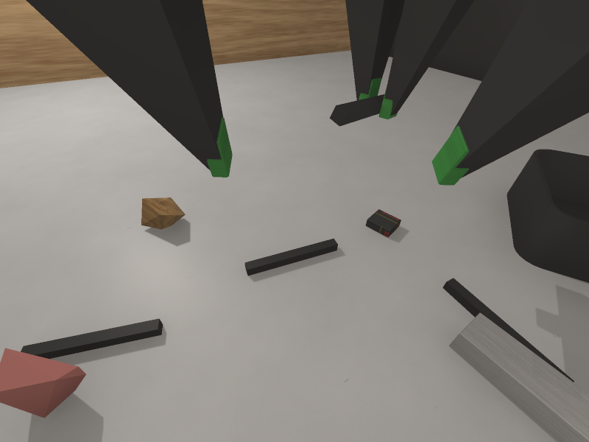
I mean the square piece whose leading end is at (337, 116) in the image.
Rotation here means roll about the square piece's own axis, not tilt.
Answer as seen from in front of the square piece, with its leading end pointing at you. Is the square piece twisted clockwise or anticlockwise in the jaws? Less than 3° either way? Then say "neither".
Clockwise

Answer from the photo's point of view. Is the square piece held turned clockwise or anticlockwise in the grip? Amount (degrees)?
20° clockwise

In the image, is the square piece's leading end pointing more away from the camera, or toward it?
Toward
